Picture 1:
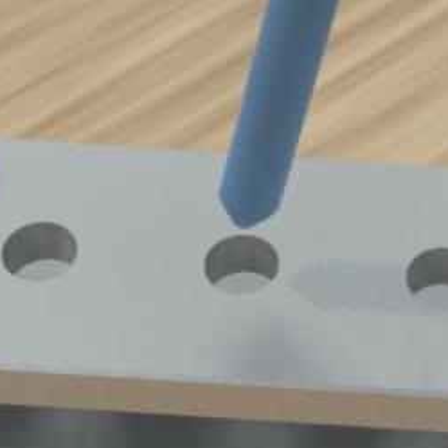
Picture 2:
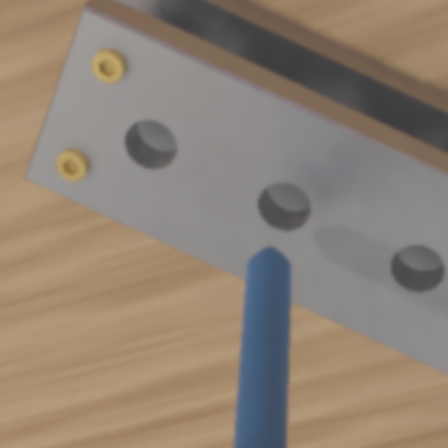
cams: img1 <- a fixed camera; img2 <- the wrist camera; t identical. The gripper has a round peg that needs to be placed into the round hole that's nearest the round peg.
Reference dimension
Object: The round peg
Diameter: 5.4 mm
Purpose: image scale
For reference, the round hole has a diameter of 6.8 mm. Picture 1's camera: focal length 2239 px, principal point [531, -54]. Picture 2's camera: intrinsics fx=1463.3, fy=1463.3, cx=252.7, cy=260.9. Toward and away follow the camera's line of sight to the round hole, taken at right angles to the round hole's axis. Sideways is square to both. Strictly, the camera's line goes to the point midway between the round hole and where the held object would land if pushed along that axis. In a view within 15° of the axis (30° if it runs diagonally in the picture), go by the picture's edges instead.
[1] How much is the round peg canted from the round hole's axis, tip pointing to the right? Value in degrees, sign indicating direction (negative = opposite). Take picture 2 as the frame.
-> -11.4
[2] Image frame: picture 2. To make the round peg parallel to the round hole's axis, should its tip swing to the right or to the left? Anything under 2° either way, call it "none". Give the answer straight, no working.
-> right
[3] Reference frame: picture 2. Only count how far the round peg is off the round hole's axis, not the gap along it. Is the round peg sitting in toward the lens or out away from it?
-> out
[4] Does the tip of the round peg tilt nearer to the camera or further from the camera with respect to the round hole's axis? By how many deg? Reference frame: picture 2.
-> nearer, 1.2°
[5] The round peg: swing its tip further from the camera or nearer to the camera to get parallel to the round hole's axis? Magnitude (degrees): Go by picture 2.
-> further, 1.2°
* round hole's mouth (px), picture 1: [241, 264]
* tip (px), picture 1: [244, 218]
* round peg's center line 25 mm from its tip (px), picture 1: [295, 28]
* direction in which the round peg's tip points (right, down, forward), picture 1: [-0.25, 0.68, 0.69]
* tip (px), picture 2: [269, 253]
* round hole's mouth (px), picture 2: [284, 206]
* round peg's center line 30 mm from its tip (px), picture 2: [261, 419]
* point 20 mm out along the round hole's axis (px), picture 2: [248, 287]
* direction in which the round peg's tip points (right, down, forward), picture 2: [0.04, -0.57, 0.82]
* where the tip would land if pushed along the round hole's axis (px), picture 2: [284, 220]
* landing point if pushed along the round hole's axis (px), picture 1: [247, 280]
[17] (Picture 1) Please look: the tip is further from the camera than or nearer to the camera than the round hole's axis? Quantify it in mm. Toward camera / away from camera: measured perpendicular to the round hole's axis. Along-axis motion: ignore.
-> nearer, 1.8 mm
